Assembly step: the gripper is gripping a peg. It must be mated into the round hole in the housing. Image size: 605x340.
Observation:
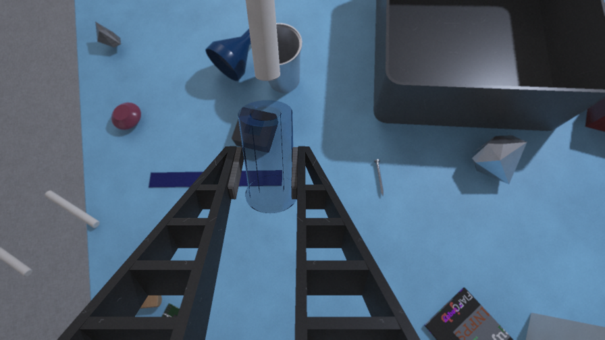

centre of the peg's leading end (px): x=267, y=76
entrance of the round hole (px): x=265, y=112
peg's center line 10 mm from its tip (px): x=264, y=42
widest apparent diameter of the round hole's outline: 30 px
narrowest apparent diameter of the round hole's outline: 15 px
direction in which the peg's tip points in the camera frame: [0.03, 0.79, 0.61]
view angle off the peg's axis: 69°
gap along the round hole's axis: 11 mm
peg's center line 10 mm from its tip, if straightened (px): x=265, y=42
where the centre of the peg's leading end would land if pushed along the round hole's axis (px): x=270, y=108

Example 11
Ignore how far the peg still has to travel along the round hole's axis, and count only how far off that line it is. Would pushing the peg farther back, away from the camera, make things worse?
Yes

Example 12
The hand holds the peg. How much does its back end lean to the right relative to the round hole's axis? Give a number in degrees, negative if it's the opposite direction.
-2

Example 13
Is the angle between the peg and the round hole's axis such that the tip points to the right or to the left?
right
